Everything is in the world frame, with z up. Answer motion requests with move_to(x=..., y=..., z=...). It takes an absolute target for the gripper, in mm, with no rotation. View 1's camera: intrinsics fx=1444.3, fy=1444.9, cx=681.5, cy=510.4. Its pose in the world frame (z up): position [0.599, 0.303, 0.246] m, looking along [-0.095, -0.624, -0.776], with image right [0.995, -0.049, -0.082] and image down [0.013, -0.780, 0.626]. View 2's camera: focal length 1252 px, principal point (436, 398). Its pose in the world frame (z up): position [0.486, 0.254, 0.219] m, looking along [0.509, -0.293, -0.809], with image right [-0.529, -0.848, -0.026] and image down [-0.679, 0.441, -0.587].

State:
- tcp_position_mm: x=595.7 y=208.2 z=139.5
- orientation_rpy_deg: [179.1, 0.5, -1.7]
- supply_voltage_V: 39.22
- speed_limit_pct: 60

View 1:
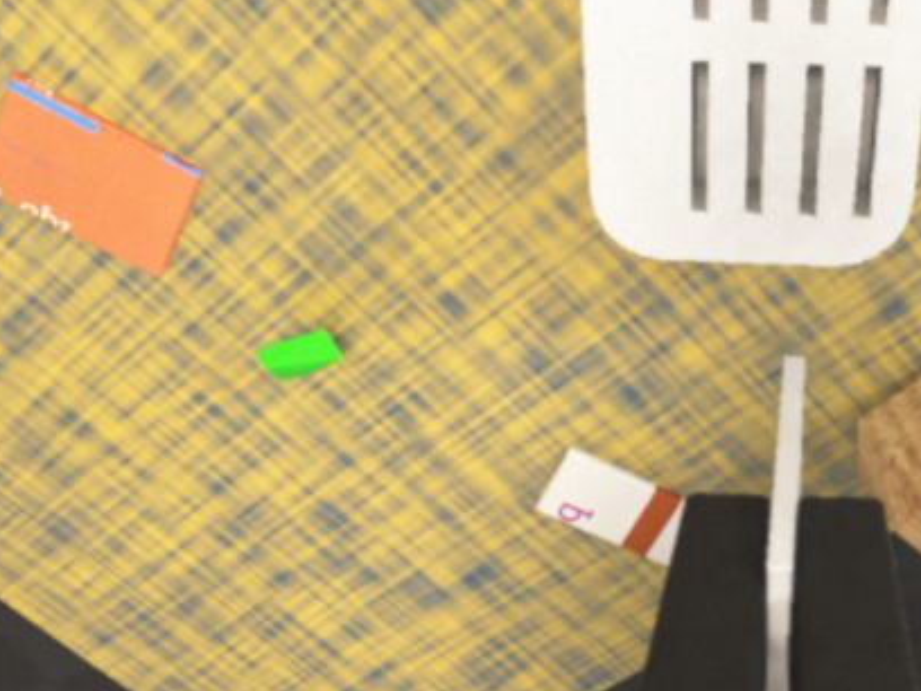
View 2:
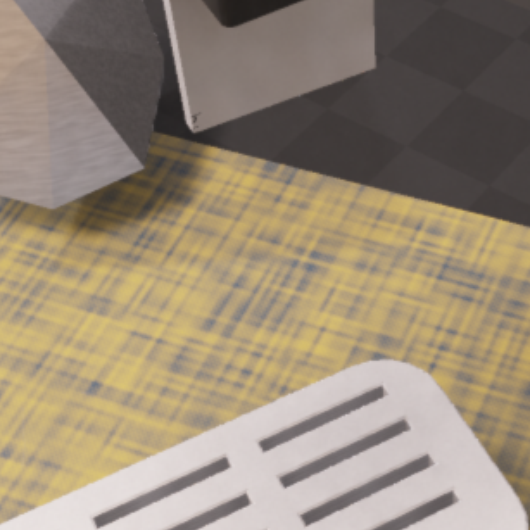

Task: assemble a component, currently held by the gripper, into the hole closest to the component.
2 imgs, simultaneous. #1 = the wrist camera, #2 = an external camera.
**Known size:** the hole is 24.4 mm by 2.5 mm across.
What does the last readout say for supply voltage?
39.22 V

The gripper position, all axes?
x=595.7 y=208.2 z=139.5

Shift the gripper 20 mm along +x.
move_to(x=615.7, y=208.2, z=139.5)
